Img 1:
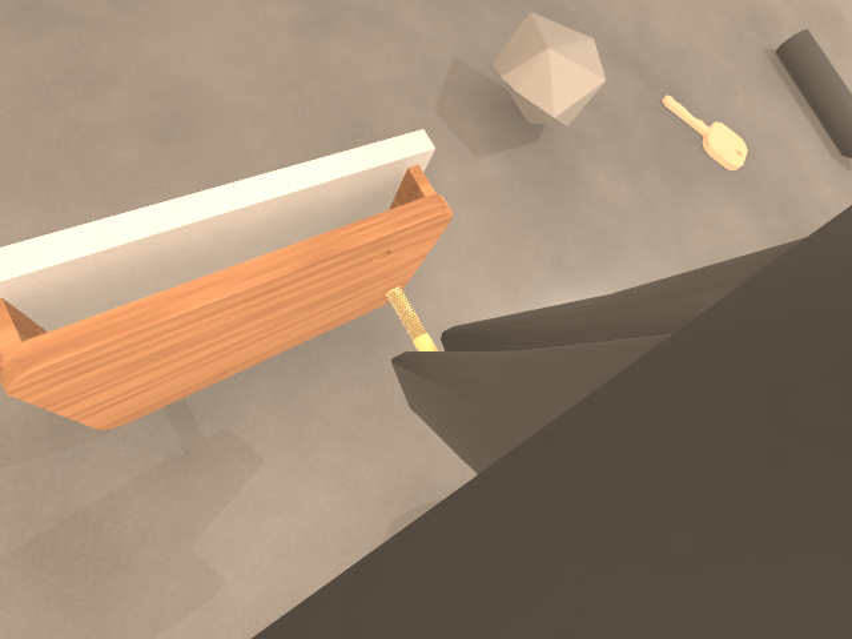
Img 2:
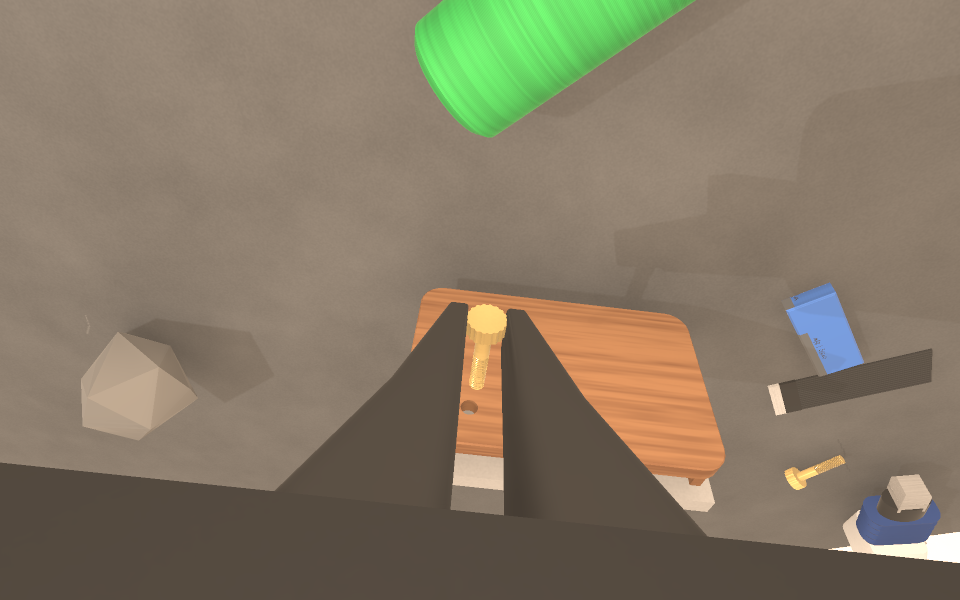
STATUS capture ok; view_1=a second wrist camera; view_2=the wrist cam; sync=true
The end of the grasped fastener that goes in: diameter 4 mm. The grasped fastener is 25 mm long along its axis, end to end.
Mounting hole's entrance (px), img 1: [381, 256]
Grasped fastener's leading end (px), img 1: [393, 290]
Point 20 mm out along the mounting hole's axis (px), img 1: [425, 331]
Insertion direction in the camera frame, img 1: [-0.50, -0.85, 0.14]
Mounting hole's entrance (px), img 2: [469, 407]
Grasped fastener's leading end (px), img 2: [476, 384]
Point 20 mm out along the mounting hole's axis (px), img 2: [476, 359]
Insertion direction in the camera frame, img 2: [-0.10, 0.72, 0.69]
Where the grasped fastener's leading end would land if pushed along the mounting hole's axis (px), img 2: [473, 402]
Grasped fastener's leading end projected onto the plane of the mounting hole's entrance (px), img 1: [376, 261]
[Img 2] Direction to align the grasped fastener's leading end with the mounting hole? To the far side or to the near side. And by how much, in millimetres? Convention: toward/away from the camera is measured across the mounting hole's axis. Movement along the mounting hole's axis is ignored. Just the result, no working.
2 mm to the near side
